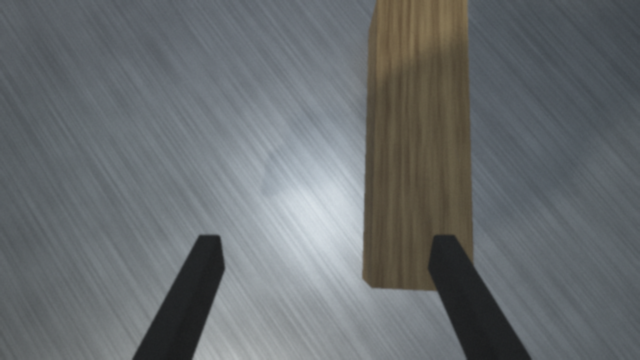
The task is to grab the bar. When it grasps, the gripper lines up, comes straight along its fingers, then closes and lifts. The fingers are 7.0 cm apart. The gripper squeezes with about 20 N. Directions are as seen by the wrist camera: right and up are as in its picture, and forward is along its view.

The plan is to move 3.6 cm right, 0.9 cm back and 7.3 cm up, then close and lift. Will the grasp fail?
Yes
